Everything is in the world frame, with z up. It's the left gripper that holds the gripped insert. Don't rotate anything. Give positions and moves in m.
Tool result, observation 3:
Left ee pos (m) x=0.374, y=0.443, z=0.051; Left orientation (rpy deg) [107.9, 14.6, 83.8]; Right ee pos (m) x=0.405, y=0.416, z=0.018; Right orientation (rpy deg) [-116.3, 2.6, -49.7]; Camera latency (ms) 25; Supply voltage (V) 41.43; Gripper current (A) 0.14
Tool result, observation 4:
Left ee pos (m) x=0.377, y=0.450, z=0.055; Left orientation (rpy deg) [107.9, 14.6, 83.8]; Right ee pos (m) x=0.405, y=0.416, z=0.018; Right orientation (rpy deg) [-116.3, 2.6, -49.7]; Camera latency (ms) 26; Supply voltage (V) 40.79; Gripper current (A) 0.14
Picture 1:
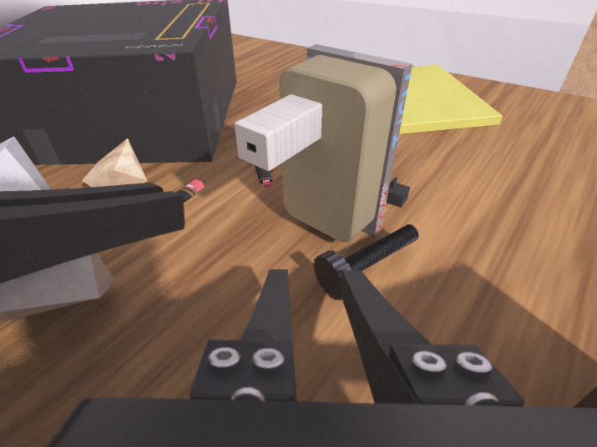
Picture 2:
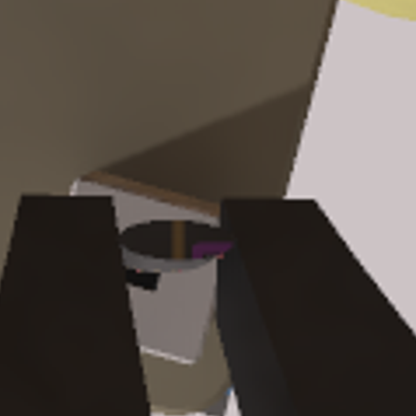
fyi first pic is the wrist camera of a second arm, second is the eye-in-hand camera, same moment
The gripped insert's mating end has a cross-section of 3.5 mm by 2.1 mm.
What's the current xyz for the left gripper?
x=0.377, y=0.450, z=0.055
